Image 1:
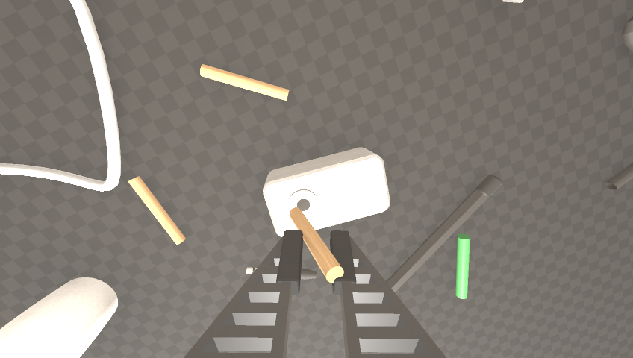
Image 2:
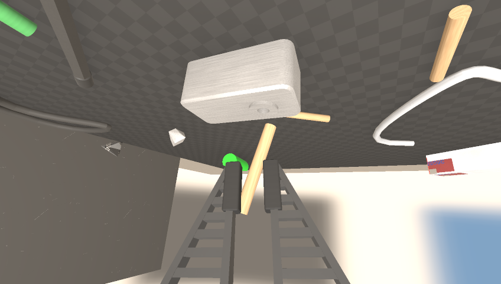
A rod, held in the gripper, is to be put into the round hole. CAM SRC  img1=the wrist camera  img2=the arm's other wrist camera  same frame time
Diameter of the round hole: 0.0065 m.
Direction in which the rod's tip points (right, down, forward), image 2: [0.33, -0.90, 0.29]
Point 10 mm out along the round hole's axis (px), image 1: (304, 213)
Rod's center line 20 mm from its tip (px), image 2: (258, 163)
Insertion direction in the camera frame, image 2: [0.07, -0.95, 0.29]
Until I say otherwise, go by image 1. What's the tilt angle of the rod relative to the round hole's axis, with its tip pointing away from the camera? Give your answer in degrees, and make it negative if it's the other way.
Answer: -4
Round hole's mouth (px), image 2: (263, 110)
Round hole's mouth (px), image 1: (303, 205)
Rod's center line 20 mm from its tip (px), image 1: (309, 235)
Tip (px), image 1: (295, 213)
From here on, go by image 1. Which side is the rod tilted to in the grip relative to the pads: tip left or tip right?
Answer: Left
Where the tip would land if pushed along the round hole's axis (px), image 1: (295, 206)
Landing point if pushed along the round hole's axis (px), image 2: (271, 110)
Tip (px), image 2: (270, 126)
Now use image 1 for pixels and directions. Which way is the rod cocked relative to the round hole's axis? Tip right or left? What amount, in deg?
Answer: 15° left
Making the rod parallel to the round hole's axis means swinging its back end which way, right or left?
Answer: Left
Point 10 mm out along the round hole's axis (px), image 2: (262, 128)
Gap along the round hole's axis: 9 mm
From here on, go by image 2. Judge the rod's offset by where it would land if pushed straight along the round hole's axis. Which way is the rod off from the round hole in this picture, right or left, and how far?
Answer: Right, 4 mm
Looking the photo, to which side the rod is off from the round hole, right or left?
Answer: Right
